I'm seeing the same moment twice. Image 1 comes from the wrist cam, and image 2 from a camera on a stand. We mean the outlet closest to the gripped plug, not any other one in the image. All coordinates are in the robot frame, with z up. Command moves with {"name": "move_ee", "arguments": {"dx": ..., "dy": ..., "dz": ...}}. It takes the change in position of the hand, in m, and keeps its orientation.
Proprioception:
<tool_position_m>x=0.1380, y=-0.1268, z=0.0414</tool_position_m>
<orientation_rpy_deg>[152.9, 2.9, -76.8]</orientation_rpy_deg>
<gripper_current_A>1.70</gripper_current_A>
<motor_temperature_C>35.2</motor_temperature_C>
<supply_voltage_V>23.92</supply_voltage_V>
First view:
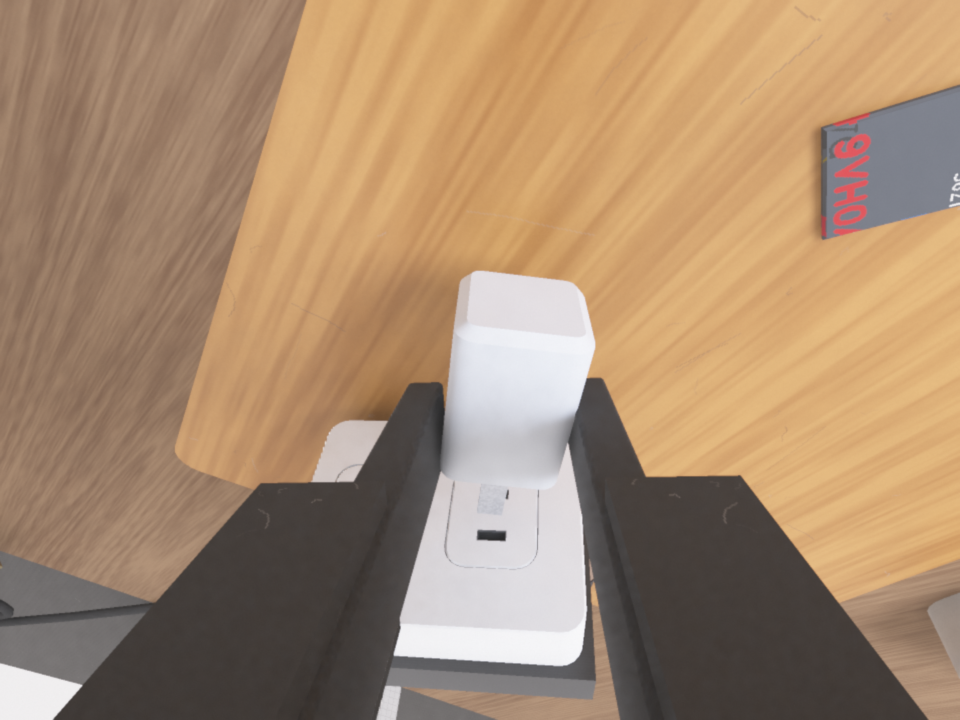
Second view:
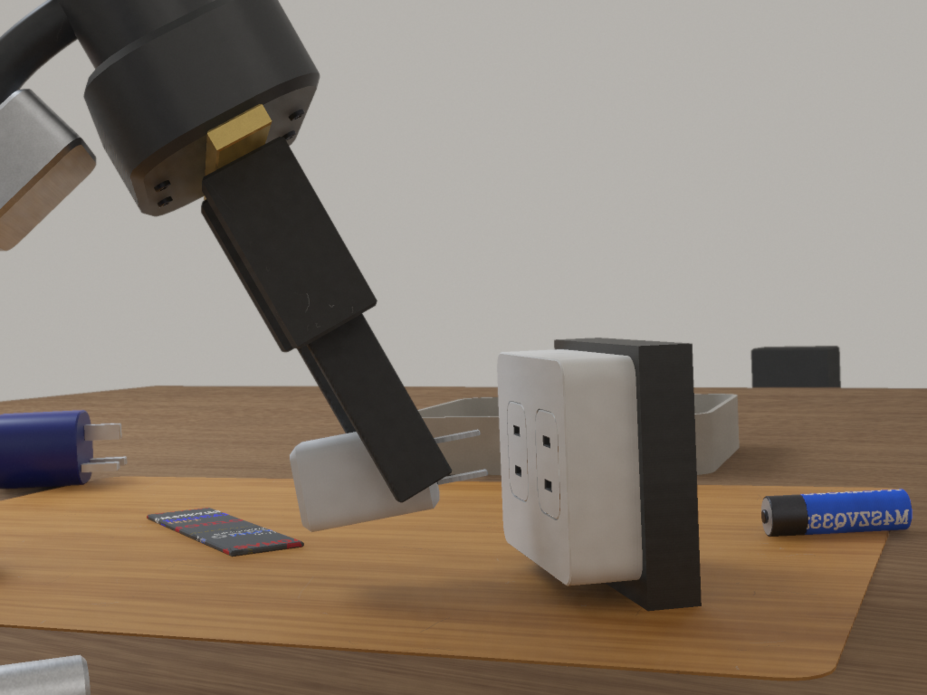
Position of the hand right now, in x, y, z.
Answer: x=0.1380, y=-0.1268, z=0.0414

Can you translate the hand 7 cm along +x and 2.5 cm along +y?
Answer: {"name": "move_ee", "arguments": {"dx": 0.0700, "dy": 0.0250, "dz": 0.0000}}
